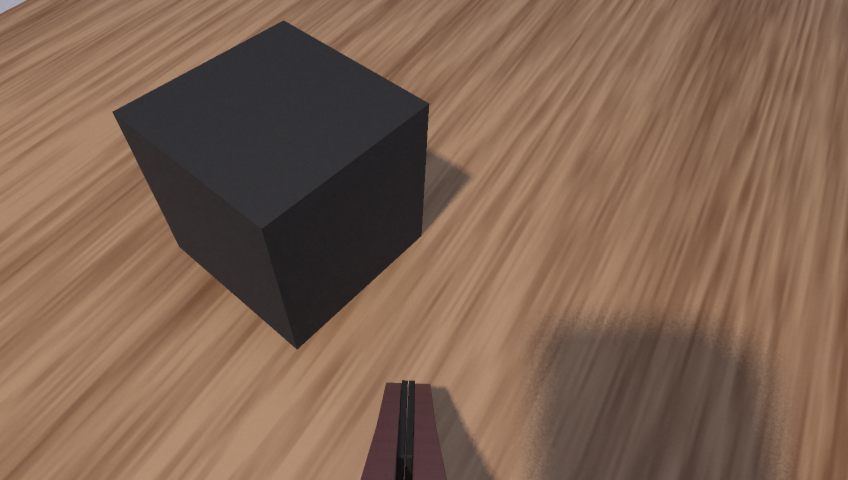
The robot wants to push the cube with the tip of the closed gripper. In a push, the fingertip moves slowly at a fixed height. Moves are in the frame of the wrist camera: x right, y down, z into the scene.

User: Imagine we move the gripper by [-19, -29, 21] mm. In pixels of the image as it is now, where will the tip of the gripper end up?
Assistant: [331, 257]

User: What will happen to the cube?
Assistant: It slides along with almost no turn.

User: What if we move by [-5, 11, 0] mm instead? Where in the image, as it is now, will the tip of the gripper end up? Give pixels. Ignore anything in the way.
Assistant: [383, 453]

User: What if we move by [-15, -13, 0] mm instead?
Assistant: [335, 339]
